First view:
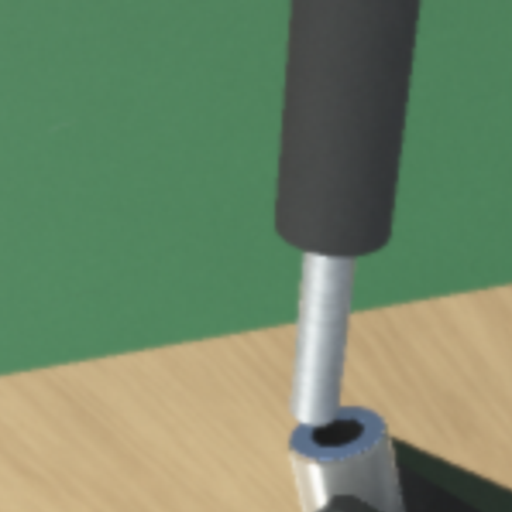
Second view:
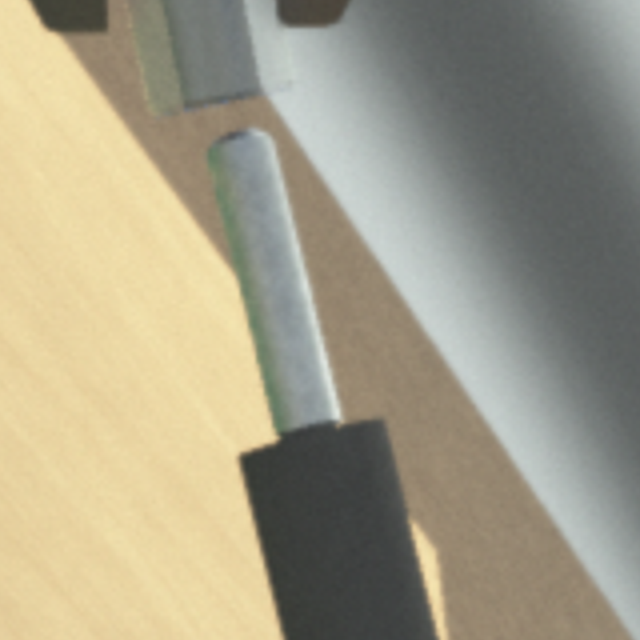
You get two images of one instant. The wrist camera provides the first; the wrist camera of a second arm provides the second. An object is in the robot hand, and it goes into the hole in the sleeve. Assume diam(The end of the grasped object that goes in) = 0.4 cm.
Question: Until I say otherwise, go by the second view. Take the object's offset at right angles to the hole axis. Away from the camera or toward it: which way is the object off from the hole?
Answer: away
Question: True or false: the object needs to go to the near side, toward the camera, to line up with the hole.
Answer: True
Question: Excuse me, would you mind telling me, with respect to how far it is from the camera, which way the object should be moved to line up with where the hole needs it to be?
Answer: Nearer the camera
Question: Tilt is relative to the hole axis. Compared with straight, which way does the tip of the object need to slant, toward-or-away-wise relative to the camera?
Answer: Toward the camera
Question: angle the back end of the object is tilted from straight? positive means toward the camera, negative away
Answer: +16°
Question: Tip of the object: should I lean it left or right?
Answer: Right.
